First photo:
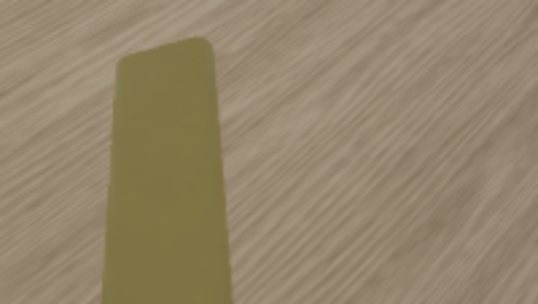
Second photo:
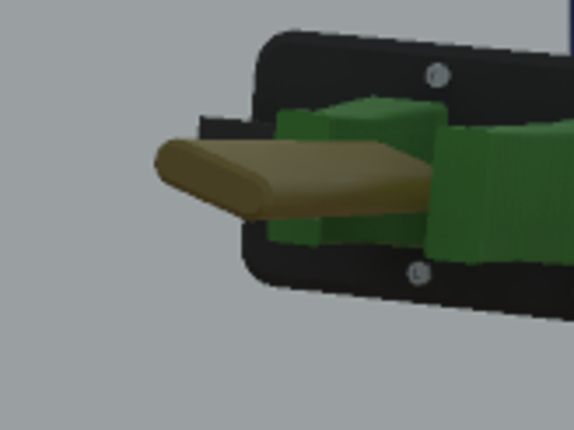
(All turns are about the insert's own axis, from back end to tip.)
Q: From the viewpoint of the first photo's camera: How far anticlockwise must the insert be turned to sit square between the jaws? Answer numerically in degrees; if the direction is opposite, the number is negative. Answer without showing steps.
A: -17

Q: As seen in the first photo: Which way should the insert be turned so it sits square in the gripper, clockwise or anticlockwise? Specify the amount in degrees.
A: 17 degrees clockwise

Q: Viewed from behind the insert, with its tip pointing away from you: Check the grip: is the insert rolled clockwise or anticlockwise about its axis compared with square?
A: anticlockwise

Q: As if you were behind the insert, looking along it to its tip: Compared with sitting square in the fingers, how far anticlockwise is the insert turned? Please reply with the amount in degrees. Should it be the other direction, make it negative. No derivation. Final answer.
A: 17
